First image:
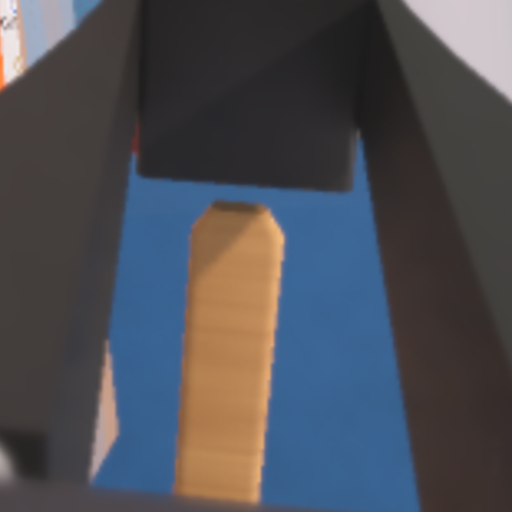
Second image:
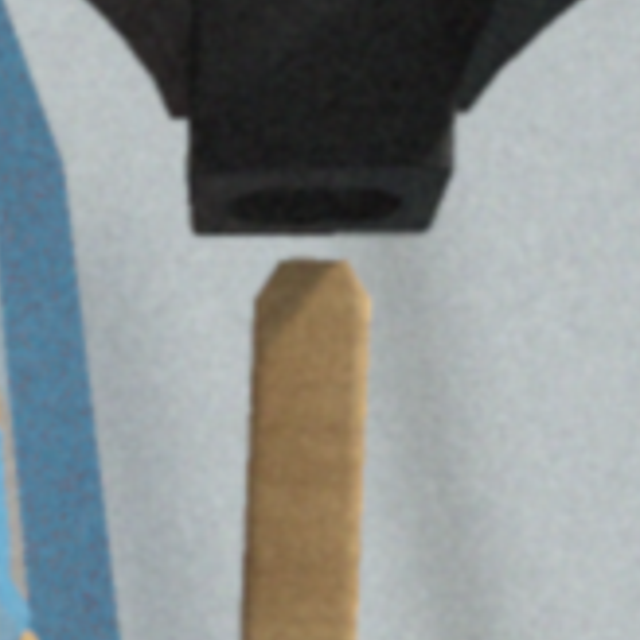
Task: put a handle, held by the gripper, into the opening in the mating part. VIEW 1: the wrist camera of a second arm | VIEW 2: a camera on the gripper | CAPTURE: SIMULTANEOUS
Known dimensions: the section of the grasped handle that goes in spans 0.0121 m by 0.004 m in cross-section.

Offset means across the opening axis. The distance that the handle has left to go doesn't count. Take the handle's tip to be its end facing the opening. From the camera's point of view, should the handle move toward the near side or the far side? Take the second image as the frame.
Toward the far side.
